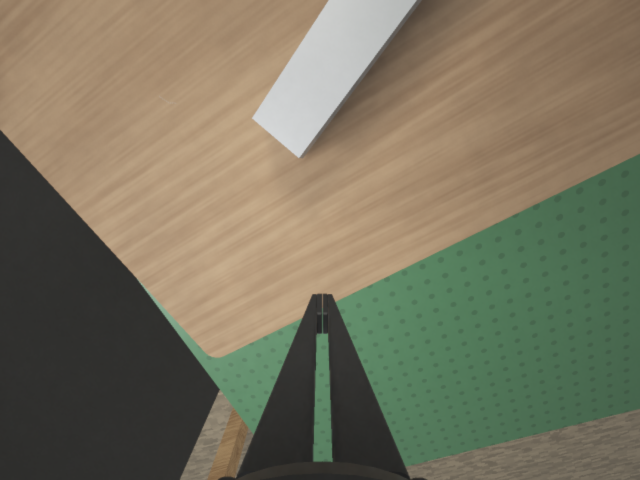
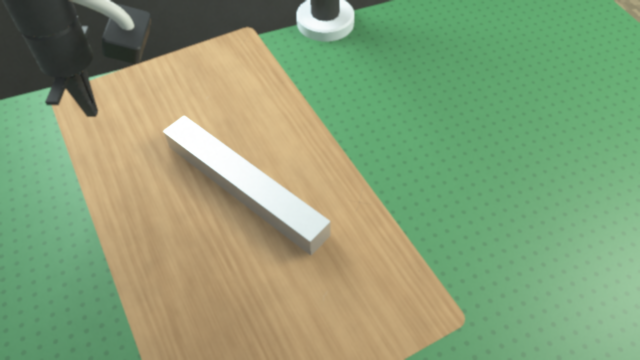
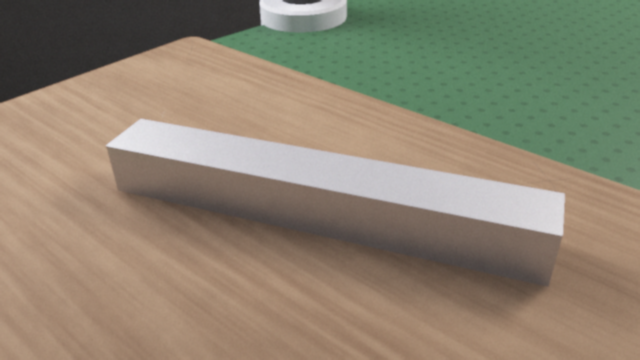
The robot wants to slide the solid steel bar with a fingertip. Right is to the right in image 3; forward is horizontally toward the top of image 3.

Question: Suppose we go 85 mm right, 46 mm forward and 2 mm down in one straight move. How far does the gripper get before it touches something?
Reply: All the way
